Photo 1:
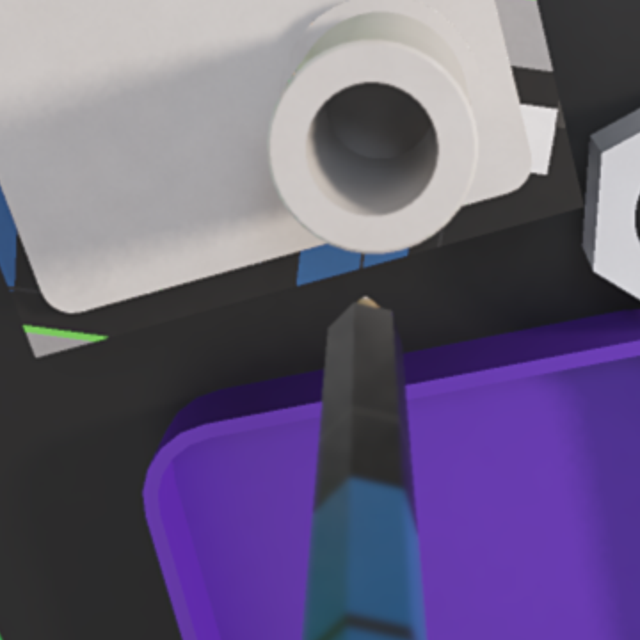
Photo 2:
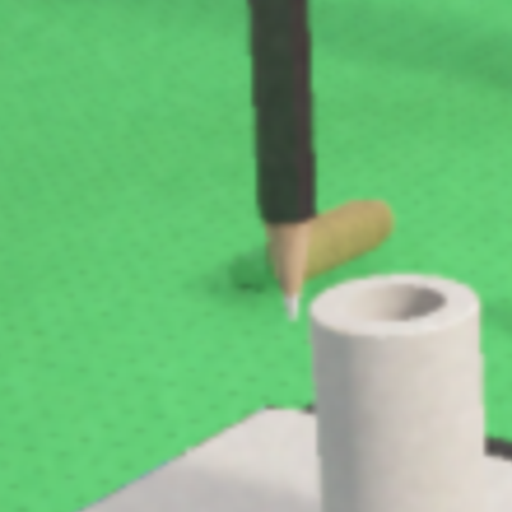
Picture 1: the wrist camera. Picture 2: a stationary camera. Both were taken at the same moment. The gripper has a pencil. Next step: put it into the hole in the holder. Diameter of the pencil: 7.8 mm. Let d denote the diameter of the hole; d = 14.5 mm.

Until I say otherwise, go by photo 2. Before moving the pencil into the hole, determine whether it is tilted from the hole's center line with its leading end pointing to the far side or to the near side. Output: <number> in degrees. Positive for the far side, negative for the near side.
+2

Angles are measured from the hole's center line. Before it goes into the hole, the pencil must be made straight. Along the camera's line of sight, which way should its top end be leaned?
Away from the camera
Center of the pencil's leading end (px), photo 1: (365, 300)
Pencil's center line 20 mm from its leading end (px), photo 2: (285, 173)
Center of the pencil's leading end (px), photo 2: (292, 318)
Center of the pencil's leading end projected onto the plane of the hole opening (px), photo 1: (365, 295)
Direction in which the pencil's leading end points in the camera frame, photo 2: [0.02, 0.97, 0.25]
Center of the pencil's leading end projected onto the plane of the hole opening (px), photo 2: (292, 333)
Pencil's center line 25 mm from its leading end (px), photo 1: (365, 370)
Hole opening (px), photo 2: (393, 302)

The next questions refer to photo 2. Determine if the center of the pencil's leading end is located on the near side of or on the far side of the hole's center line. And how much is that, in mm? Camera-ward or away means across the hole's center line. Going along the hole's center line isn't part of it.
9 mm to the near side

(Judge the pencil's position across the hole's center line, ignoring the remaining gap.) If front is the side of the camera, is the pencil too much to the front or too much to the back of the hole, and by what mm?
Too much to the front, 9 mm.

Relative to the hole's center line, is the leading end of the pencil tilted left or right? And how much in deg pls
1° left
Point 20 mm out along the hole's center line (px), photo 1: (365, 186)
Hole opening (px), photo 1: (372, 150)
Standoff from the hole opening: 2 mm
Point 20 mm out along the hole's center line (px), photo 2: (385, 161)

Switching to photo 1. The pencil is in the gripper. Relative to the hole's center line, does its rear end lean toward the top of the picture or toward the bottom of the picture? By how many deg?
0°
